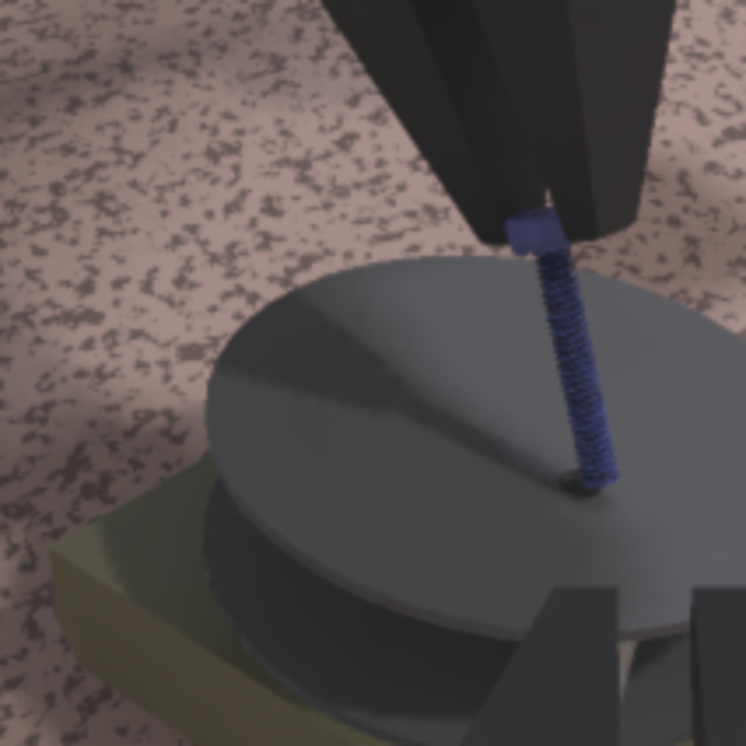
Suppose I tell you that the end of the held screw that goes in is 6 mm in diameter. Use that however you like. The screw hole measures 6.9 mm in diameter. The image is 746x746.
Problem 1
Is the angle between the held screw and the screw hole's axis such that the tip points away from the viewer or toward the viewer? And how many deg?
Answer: Toward, 17 degrees

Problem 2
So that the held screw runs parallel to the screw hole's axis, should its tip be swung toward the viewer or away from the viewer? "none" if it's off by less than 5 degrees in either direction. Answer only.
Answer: Away

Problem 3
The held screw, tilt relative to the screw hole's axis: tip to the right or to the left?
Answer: Right

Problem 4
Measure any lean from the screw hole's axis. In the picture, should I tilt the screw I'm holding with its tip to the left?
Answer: Yes

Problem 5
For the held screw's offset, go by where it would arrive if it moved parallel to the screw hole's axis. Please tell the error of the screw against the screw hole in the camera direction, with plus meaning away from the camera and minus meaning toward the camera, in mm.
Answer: -2.9 mm

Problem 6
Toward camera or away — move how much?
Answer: 2.9 mm away from the camera.
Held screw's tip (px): [601, 481]
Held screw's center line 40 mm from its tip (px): [545, 219]
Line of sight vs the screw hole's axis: 53 degrees
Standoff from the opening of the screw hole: 3.3 mm
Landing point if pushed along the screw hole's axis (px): [597, 498]
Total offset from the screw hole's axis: 4.2 mm
